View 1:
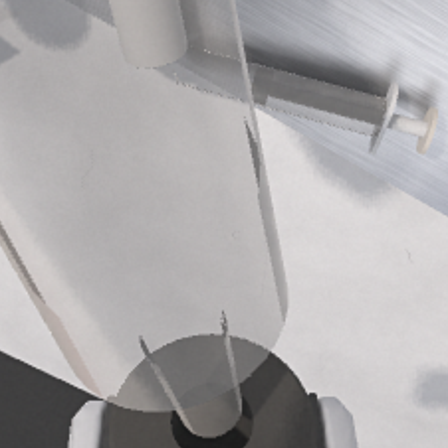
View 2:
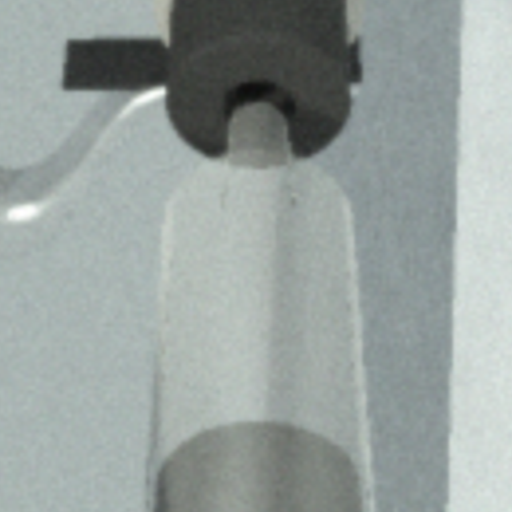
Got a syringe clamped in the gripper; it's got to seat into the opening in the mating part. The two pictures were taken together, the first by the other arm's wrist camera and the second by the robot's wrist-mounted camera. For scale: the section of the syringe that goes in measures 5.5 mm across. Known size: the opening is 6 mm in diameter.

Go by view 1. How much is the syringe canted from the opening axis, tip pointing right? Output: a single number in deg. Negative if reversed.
10

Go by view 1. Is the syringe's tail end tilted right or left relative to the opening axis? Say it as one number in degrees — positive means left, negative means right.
10

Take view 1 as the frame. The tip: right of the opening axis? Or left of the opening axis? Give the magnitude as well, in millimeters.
0 mm

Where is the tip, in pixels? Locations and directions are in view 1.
(211, 406)

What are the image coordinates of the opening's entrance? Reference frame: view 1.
(212, 420)

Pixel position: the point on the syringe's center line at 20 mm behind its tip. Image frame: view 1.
(143, 220)

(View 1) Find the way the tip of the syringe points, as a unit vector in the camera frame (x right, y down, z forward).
[0.19, 0.74, 0.65]

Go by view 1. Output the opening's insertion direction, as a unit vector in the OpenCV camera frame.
[0.02, 0.75, 0.66]

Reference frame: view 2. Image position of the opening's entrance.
(258, 107)

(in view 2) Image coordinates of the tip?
(258, 125)

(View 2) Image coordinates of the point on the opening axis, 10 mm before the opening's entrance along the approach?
(258, 200)

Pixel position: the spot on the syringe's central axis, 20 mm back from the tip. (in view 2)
(258, 293)

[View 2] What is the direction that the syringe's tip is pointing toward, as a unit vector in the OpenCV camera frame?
[0.01, -0.68, 0.73]

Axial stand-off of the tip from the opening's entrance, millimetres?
2 mm

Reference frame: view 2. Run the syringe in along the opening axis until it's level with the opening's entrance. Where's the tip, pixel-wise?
(258, 107)

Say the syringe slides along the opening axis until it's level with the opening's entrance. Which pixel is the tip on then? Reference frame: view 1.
(211, 420)
